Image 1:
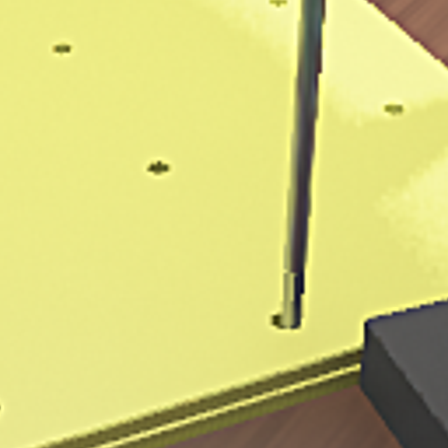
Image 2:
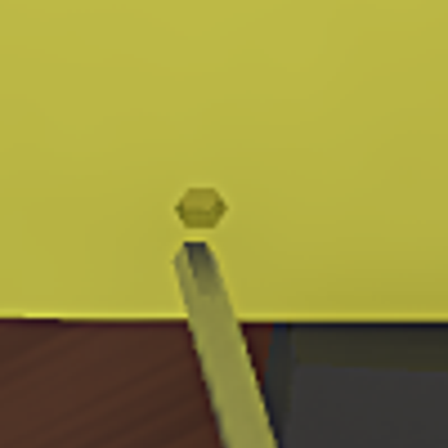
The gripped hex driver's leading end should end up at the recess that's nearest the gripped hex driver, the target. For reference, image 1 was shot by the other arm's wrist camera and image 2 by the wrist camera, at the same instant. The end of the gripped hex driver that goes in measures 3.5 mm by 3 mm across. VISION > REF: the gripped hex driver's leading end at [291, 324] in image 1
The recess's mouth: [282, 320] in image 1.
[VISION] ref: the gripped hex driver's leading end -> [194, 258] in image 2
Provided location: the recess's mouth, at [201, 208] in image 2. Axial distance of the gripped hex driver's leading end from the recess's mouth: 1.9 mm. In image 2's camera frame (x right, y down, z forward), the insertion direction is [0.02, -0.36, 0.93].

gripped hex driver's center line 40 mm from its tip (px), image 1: [308, 71]
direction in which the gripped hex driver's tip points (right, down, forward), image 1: [-0.03, 0.81, 0.58]
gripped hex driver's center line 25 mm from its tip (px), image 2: [239, 411]
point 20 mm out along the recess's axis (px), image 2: [218, 344]
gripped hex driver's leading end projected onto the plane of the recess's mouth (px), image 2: [193, 246]
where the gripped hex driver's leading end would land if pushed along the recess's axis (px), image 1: [290, 334]
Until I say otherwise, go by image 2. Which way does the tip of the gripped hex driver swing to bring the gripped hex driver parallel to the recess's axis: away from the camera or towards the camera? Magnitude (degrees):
towards, 4°
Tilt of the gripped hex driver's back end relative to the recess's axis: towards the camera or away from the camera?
towards
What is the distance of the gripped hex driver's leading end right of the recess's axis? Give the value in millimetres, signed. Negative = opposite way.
-1.0
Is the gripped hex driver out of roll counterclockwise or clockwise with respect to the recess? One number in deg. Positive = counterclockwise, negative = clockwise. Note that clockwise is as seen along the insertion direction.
2
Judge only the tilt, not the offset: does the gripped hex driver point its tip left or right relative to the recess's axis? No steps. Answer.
left
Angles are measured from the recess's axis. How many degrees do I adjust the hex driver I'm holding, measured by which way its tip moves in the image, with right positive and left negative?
4°
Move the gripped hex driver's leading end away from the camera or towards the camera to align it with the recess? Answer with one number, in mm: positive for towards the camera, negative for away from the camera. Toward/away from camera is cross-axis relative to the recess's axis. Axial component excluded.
3.3
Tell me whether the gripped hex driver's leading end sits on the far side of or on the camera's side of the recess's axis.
far side
